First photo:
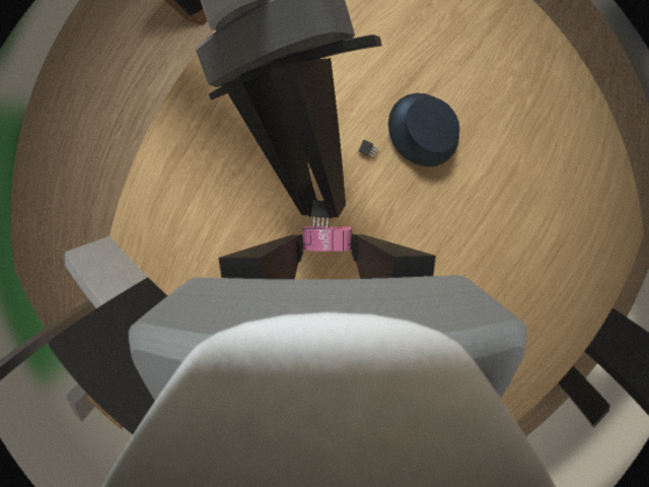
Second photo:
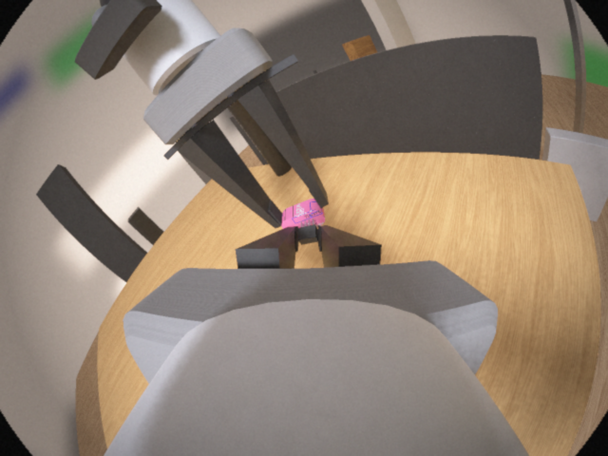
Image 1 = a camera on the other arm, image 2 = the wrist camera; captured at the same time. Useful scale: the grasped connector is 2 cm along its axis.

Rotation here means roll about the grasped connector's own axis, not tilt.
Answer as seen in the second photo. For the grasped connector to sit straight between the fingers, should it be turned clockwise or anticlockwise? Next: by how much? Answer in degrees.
clockwise, 18°
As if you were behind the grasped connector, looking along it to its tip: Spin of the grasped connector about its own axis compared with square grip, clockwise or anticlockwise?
anticlockwise
